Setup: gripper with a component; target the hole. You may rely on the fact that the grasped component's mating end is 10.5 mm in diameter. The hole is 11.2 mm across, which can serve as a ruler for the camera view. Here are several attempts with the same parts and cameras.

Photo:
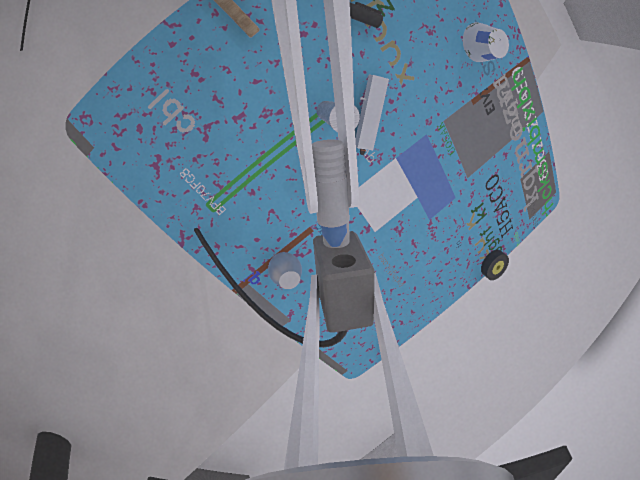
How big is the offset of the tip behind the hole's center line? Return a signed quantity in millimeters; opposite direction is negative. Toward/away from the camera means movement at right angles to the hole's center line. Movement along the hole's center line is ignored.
-5
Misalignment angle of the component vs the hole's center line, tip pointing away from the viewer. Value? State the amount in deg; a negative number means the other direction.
0
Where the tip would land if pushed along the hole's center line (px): [336, 267]

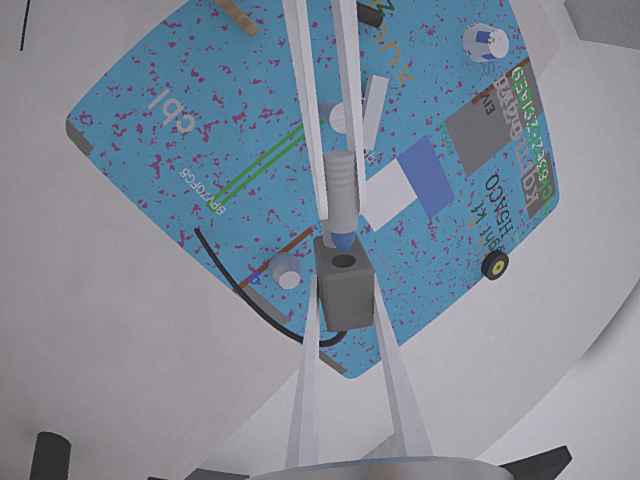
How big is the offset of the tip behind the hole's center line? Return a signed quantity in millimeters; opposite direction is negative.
0
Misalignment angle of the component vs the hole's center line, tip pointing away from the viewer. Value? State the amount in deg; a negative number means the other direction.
0
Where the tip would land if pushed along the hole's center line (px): [344, 260]

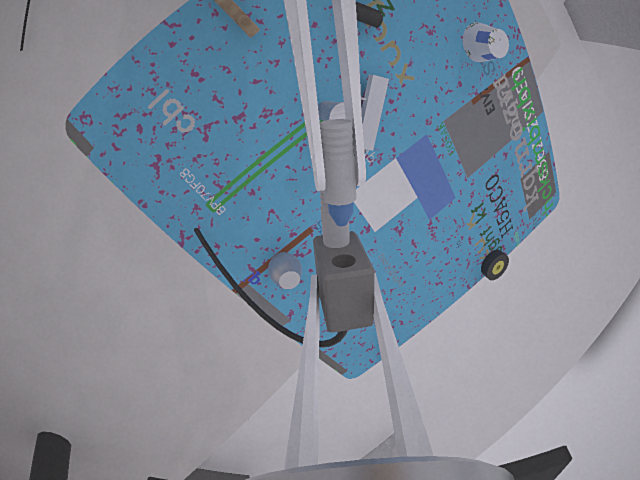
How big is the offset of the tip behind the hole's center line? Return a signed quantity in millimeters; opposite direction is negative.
0
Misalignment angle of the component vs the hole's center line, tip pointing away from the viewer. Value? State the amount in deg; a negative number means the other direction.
0
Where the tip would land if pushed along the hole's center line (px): [343, 260]

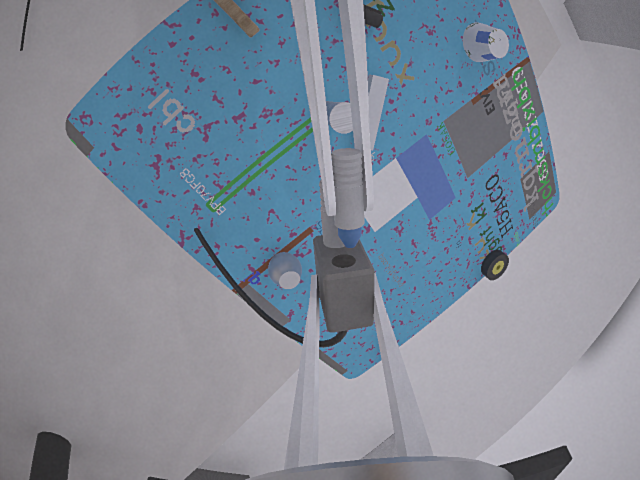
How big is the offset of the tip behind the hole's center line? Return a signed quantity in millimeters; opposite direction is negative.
4
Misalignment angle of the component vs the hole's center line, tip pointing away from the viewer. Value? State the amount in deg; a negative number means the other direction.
0
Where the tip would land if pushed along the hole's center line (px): [350, 255]

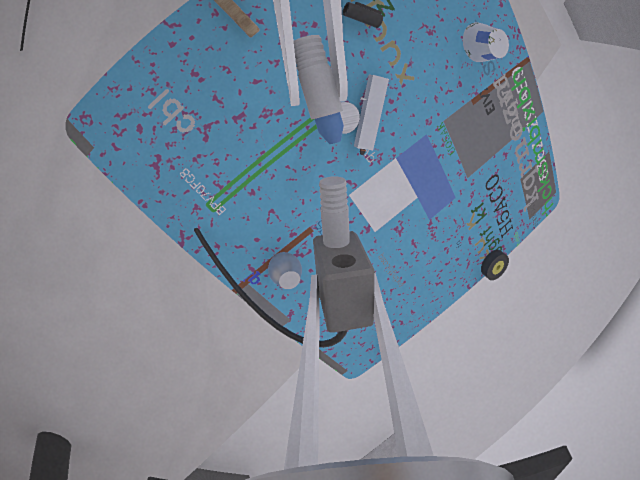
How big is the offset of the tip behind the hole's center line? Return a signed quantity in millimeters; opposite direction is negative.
5
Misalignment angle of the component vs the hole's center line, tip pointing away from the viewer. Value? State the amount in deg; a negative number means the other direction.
-7
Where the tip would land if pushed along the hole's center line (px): [341, 254]

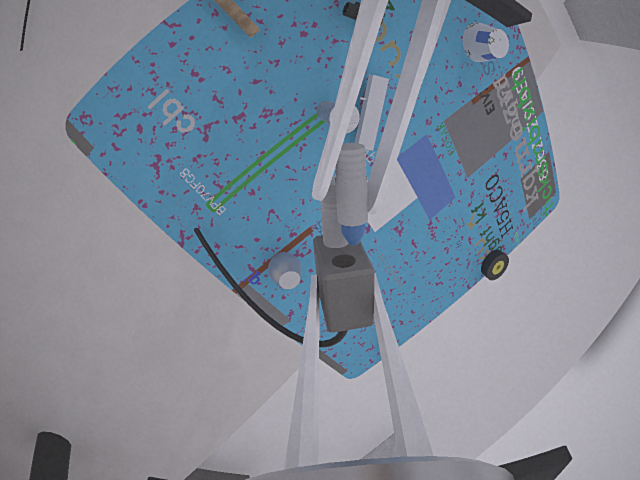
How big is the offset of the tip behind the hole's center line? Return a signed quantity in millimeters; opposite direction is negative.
2
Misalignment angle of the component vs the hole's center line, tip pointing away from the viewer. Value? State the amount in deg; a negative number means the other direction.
0
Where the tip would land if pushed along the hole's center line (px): [354, 258]

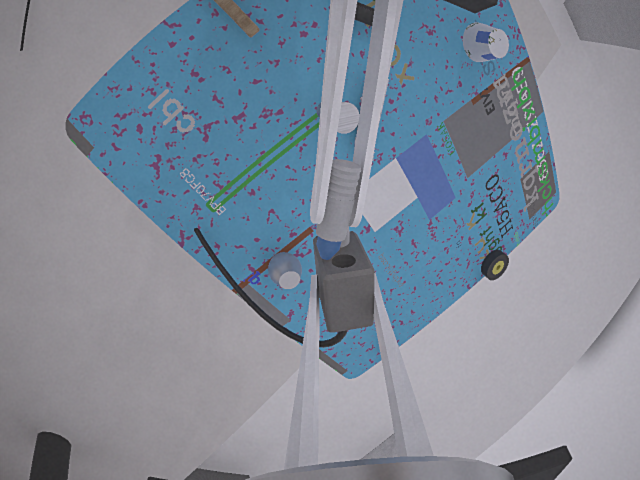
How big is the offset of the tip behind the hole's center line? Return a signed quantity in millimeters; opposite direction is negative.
0
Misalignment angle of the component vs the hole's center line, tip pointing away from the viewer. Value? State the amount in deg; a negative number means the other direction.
-2
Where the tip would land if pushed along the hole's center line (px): [326, 262]

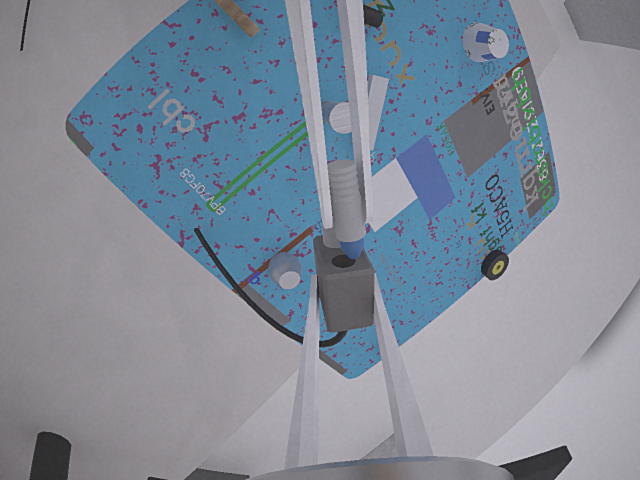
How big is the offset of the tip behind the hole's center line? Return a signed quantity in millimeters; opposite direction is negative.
0
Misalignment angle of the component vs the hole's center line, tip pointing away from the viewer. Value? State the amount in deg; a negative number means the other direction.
1
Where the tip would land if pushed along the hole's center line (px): [354, 259]
